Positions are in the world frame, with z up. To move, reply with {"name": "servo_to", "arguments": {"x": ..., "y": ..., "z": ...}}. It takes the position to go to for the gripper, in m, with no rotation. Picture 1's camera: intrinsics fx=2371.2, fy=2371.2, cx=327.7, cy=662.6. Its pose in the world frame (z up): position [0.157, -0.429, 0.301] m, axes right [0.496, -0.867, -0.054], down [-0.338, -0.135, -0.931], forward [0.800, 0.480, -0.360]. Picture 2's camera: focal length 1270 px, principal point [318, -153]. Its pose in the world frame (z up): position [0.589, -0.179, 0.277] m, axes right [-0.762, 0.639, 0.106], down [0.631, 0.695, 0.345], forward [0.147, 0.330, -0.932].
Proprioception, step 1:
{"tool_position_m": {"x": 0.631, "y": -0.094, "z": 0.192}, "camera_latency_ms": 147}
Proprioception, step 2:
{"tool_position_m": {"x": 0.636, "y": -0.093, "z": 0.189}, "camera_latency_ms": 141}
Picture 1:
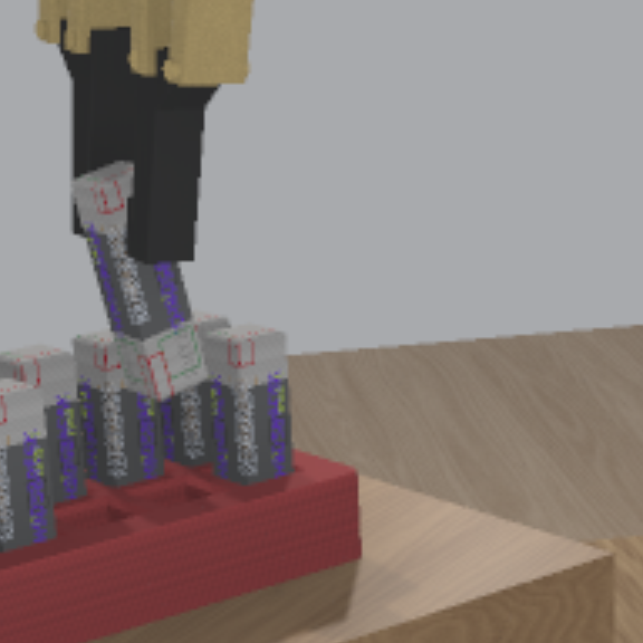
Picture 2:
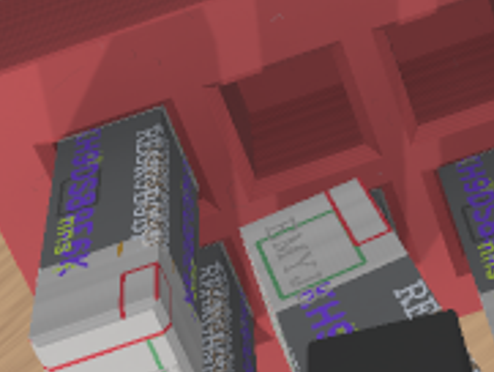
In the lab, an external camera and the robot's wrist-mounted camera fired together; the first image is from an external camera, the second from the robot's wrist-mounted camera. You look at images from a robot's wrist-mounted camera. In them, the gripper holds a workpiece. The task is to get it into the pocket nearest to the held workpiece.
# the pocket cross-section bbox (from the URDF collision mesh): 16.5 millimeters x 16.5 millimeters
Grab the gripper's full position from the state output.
{"x": 0.636, "y": -0.093, "z": 0.189}
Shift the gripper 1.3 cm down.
{"name": "servo_to", "arguments": {"x": 0.636, "y": -0.093, "z": 0.176}}
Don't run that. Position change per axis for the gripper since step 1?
{"x": 0.005, "y": 0.001, "z": -0.003}
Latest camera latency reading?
141 ms
